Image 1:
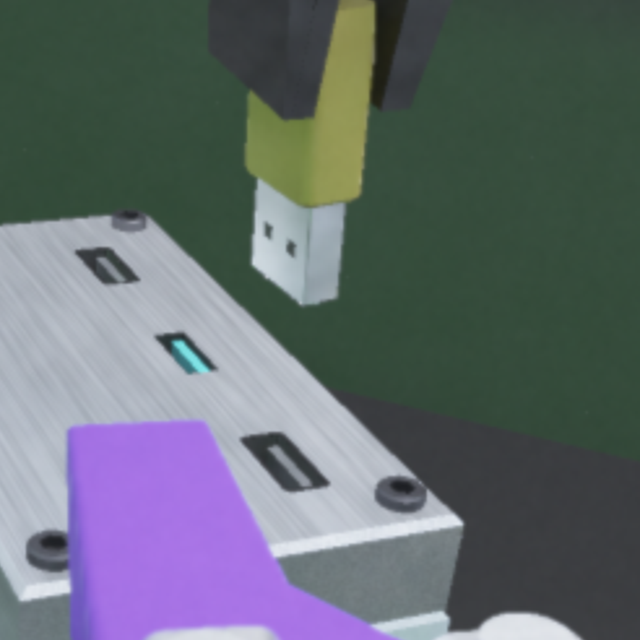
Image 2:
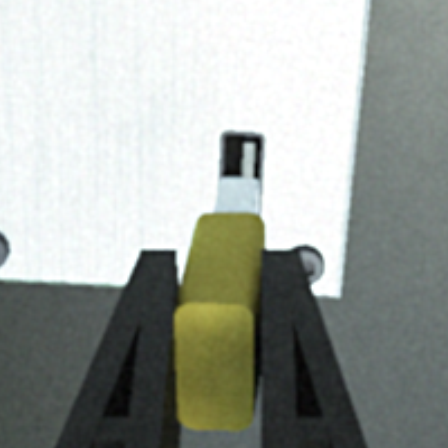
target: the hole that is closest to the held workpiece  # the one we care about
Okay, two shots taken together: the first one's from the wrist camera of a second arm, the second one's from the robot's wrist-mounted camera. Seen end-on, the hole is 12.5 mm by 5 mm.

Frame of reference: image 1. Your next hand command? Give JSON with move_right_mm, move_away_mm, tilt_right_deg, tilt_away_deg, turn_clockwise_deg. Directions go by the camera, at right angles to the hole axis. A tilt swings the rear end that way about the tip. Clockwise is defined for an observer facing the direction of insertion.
{"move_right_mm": 1.7, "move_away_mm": -2.7, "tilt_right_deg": 3, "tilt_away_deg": 2, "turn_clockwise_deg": 3}
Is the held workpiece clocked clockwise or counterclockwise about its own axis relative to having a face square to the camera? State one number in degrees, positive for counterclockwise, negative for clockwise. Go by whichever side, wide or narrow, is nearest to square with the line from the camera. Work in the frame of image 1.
32
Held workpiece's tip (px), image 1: (293,282)
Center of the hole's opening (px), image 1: (284,461)
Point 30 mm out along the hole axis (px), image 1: (315,229)
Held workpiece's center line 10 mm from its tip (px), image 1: (299,200)
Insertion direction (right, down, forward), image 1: [-0.05, 0.85, 0.53]
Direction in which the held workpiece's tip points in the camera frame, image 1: [0.01, 0.84, 0.55]
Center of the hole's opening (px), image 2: (240,179)
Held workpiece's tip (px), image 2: (239,226)
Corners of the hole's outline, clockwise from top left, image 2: (224,133), (262,135), (256,223), (219,221)
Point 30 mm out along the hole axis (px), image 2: (238,280)
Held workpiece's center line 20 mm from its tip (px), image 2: (225,305)
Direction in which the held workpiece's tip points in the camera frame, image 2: [0.06, -0.50, 0.87]
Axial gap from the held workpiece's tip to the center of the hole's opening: 22.2 mm
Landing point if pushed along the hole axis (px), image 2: (241,156)
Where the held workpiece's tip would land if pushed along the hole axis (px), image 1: (271,448)
